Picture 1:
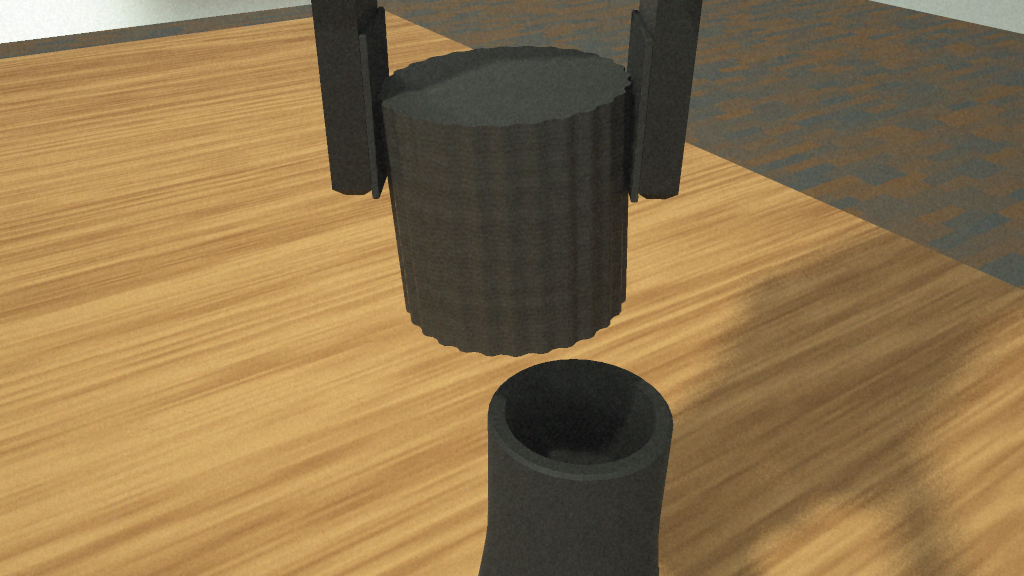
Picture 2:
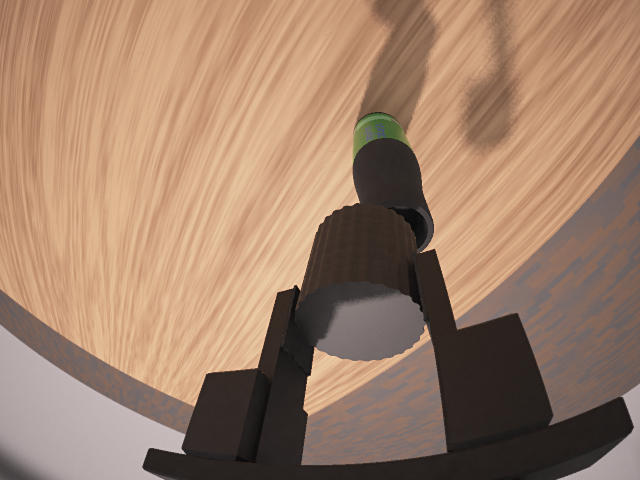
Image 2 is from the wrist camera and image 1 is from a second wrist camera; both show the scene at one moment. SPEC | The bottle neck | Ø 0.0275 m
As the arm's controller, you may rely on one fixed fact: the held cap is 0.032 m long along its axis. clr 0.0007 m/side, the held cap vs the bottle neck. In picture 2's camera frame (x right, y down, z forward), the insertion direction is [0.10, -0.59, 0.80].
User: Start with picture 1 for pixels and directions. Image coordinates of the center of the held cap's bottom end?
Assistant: (515, 291)
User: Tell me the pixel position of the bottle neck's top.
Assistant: (580, 411)
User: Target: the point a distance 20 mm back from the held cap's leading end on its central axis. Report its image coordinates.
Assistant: (508, 166)
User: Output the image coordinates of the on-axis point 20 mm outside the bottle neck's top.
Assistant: (587, 297)
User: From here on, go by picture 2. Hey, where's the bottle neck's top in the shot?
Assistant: (398, 232)
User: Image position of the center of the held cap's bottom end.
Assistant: (365, 246)
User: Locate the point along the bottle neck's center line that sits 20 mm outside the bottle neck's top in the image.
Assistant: (404, 269)
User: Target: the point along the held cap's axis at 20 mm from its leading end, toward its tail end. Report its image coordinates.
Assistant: (362, 292)
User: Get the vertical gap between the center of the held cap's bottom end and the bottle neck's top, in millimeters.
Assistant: 15.1
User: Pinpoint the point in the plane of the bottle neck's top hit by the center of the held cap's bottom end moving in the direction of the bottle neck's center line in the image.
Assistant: (364, 221)
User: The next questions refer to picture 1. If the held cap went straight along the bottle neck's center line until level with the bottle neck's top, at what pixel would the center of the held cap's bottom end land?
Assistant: (514, 373)
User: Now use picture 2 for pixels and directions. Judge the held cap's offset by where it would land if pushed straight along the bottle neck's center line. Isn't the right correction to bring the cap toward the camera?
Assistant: No
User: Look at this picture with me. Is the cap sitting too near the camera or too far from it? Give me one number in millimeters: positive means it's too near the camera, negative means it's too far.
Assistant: +6.7 mm
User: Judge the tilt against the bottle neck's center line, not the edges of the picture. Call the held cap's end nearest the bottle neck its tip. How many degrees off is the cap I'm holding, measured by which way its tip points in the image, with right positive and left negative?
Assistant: 3.3°
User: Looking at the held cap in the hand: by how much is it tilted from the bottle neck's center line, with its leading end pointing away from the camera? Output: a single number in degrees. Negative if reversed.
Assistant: -1.1
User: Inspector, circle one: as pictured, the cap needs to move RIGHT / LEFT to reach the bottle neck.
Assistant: Right
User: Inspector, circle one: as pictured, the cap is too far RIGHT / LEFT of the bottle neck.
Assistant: Left
